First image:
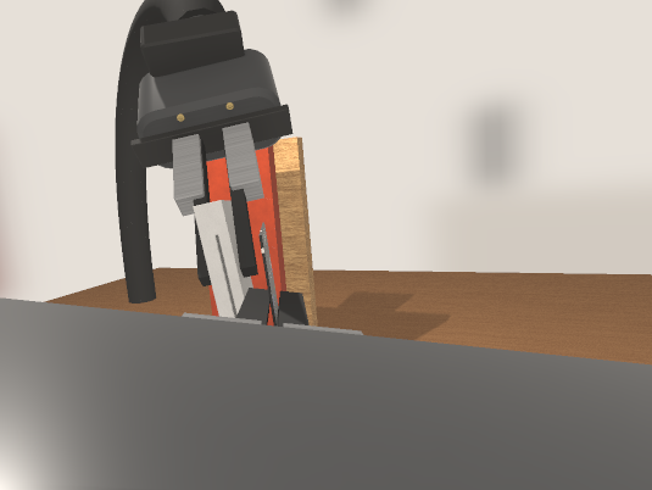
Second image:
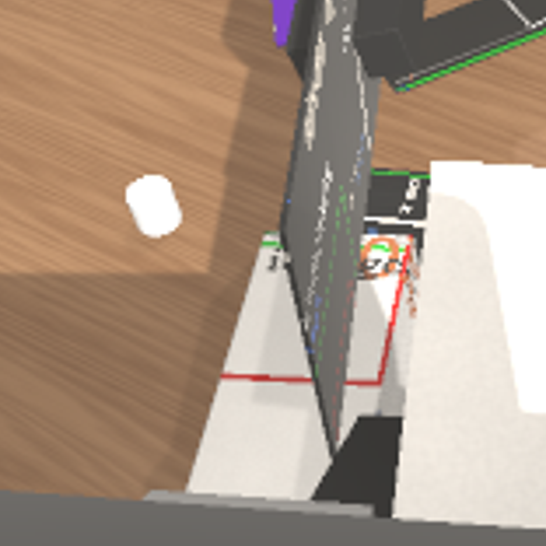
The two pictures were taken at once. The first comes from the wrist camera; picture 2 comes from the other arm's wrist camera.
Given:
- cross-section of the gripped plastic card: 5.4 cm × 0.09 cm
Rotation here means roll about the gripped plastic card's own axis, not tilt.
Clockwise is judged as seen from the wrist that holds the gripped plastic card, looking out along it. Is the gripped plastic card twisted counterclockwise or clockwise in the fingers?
counterclockwise
